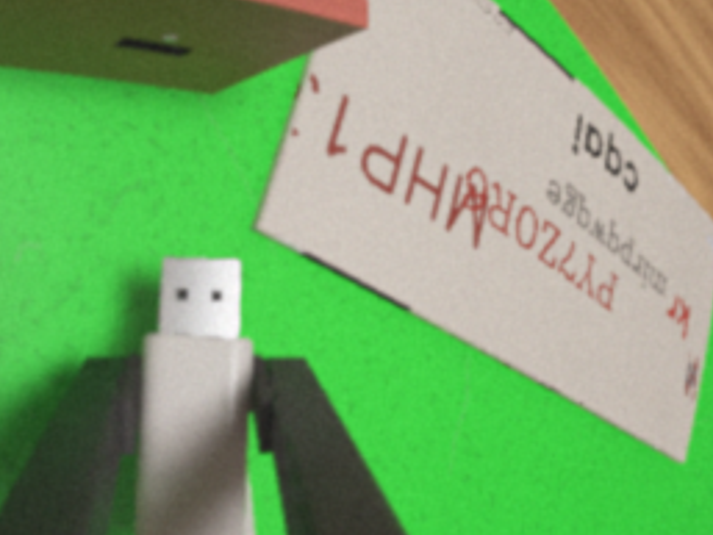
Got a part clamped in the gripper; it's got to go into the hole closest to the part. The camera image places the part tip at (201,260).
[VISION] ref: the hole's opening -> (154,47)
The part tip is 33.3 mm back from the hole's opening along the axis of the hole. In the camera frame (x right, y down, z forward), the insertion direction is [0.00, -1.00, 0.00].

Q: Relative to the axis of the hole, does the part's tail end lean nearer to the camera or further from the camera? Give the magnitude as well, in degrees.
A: 5° nearer
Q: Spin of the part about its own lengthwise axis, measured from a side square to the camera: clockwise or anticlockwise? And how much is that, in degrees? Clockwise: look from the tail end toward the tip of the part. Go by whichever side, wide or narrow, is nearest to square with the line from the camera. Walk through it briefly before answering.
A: Across its tip, its midline runs from (162,258) to (239,262)
Square to the camera, that would run from (162,258) to (240,262)
So it's rolled about 0°
=> 0°
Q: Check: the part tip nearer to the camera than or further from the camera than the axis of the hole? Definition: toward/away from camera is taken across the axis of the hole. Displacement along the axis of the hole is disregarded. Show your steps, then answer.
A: Tip at (201,260), hole at (154,47)
Gap along the axis ≈ 33.3 mm
Pushed straight in, it lands at (202,54)
Its miss has a component of 6.6 px further from the camera
Scale that way ≈ 1.98 px/mm
Offset = 6.6 / 1.98 = 3.3 mm
=> further
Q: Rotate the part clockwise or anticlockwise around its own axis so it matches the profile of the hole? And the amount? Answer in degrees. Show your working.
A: Across its tip, its midline runs from (162,258) to (239,262)
Matched to the hole, that would run from (166,255) to (234,264)
So it's rolled about 29° anticlockwise
=> 29° clockwise
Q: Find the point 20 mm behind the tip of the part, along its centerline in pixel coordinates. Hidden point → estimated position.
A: (195,389)
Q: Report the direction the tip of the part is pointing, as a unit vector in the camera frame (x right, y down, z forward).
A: [0.04, -1.00, 0.09]
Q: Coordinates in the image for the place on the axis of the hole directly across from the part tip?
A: (151,258)
